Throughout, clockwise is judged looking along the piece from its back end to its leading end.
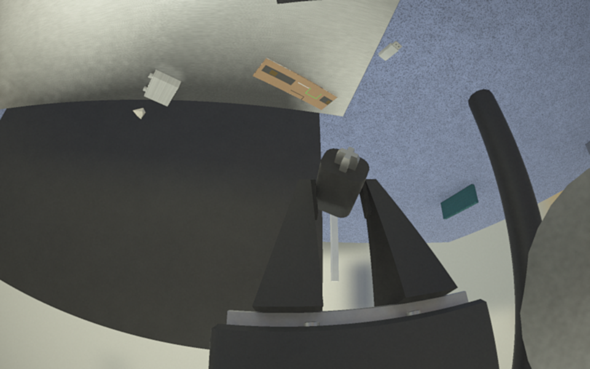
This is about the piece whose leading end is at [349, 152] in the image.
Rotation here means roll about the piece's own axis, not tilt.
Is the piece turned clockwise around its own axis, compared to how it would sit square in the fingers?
No
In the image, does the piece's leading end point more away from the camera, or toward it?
Toward
